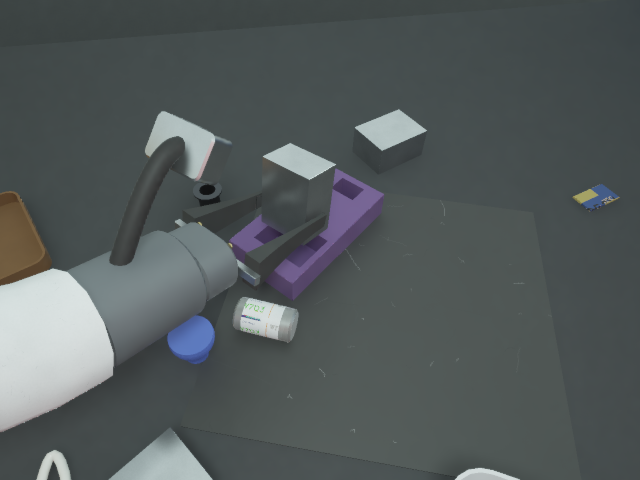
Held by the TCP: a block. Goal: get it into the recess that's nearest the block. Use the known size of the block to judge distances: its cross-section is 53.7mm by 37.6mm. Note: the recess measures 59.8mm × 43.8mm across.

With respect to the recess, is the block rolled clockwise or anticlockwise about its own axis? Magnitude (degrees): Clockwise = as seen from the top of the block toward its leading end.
0°
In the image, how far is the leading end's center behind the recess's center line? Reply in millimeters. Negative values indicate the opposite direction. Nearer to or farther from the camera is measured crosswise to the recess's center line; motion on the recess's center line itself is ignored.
+5
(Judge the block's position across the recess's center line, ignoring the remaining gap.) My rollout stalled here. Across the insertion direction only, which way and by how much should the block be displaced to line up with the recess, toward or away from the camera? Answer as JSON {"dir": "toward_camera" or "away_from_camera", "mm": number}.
{"dir": "toward_camera", "mm": 5}
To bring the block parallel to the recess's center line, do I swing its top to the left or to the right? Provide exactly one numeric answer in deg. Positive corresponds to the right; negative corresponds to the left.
-4
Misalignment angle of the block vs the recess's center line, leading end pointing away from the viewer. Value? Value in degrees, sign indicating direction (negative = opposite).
-11
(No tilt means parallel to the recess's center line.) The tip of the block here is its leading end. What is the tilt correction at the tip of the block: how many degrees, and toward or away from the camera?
11° away from the camera
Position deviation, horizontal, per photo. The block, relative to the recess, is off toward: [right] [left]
Right
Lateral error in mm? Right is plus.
4 mm
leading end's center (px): [294, 225]
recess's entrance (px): [290, 239]
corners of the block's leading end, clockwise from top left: [261, 221], [286, 206], [327, 228], [303, 245]
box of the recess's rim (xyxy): [253, 213, 327, 267]
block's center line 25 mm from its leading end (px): [296, 204]
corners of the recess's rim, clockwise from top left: [253, 237], [282, 213], [327, 240], [299, 267]
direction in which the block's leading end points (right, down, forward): [-0.09, 0.78, 0.62]
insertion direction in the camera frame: [-0.03, 0.65, 0.76]
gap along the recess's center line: 15 mm
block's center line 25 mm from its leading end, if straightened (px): [294, 207]
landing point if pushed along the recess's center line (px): [294, 235]
